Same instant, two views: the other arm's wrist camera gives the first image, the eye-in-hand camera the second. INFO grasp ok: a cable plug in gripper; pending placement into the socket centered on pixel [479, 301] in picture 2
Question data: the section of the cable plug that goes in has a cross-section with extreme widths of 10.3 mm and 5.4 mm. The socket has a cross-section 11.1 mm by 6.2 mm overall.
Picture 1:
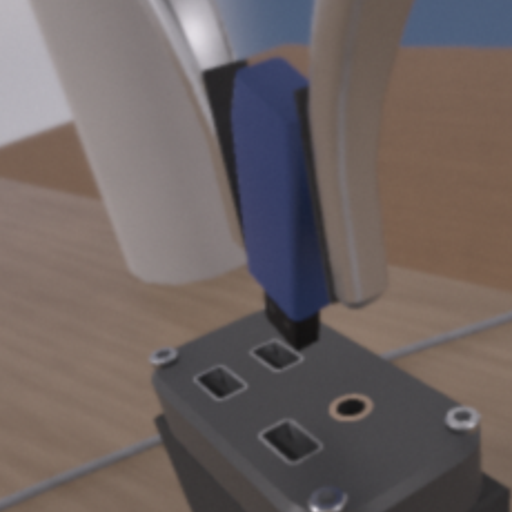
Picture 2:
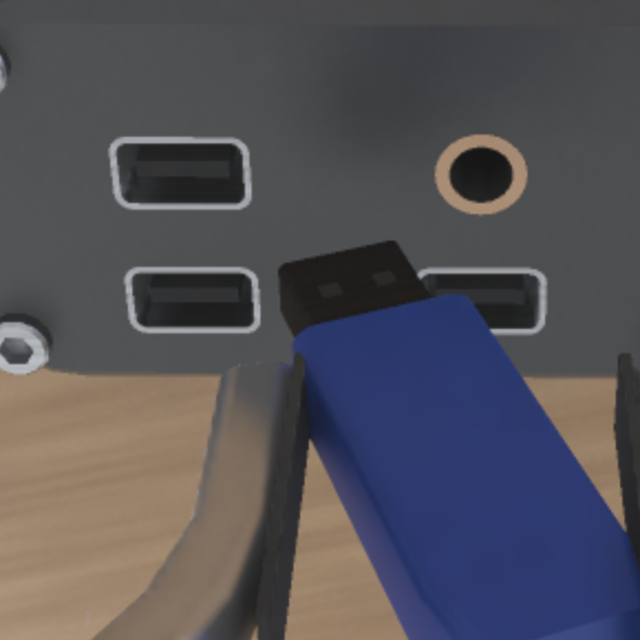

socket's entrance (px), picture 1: (290, 441)
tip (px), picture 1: (292, 328)
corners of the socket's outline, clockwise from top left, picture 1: (259, 435), (288, 419), (321, 447), (292, 463)
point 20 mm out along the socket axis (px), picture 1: (265, 343)
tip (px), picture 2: (338, 276)
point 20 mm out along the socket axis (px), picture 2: (481, 435)
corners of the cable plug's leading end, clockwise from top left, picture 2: (277, 262), (396, 237), (397, 288), (280, 315)
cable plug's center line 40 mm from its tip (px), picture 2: (533, 616)
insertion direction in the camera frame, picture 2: [0.00, -0.53, 0.85]
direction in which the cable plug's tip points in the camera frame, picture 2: [-0.37, -0.54, 0.76]
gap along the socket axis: 0.0130 m
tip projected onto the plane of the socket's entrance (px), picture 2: (347, 196)
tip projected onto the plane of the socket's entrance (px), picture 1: (305, 387)
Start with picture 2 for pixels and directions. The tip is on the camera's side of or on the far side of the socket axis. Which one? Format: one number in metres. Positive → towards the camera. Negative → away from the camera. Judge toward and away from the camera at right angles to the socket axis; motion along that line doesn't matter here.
0.0105
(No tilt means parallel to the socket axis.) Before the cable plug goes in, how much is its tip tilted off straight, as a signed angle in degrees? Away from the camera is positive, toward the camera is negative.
-2.3°
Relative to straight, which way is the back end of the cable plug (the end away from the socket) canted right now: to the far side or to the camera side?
Far side
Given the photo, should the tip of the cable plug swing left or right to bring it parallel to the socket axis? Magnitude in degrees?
right, 22.3 degrees
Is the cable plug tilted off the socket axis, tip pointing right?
no
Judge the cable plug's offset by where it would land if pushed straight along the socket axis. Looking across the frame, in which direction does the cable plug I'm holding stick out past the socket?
To the left.
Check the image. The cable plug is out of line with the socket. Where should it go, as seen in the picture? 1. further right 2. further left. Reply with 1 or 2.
1
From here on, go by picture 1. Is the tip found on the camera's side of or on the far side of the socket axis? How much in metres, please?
far side, 0.0156 m
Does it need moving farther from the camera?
No.
